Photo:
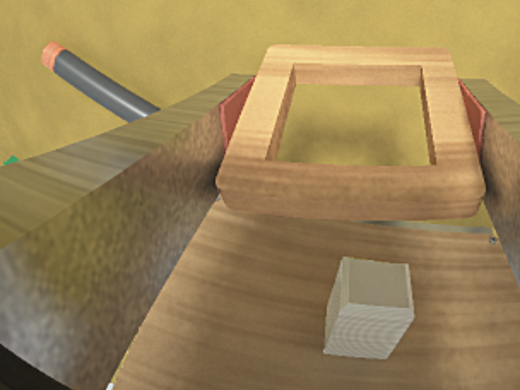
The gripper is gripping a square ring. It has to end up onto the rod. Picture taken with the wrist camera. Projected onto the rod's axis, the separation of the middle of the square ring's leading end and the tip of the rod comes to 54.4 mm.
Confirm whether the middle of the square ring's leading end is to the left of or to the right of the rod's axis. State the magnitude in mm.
Left, 18 mm
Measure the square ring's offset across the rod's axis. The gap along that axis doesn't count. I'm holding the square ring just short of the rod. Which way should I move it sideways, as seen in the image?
Right.
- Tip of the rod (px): (378, 283)
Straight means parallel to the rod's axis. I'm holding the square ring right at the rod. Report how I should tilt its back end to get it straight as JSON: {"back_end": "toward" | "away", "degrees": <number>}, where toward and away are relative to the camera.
{"back_end": "away", "degrees": 16}
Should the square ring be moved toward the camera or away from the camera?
away from the camera
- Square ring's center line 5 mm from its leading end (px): (354, 112)
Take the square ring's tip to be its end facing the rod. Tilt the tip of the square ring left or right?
Left
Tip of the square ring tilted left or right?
Right
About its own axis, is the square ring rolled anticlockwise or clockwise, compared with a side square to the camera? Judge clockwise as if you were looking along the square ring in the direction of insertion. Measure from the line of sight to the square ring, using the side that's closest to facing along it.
Clockwise
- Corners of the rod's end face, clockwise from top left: (350, 258), (404, 264), (409, 308), (348, 302)
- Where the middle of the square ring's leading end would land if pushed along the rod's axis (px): (317, 274)
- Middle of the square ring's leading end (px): (354, 129)
